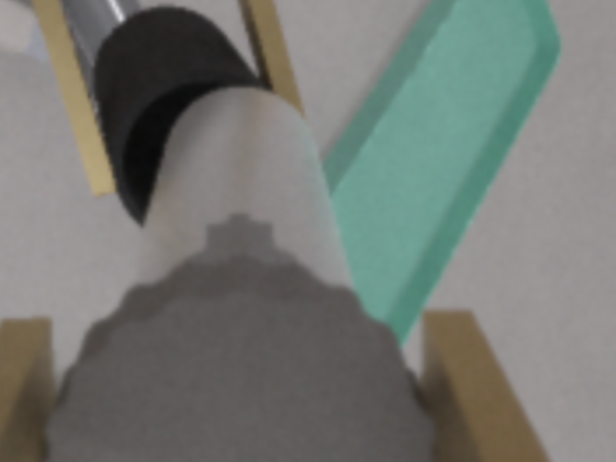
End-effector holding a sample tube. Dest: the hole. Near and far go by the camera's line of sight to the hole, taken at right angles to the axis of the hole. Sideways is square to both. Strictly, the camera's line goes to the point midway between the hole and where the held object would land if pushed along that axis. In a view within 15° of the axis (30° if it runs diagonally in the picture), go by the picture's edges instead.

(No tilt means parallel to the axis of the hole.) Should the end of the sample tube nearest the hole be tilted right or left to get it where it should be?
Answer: left
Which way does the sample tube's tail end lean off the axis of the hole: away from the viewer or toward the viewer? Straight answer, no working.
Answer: toward
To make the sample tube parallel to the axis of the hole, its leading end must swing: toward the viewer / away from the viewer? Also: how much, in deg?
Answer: toward, 8°
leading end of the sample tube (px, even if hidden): [241, 161]
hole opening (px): [204, 161]
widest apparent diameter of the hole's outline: 163 px
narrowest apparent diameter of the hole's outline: 154 px
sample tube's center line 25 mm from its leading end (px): [241, 194]
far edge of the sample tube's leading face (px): [270, 220]
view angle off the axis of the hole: 18°
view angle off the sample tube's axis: 12°
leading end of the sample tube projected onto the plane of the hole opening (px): [239, 157]
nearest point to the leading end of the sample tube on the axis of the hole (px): [206, 165]
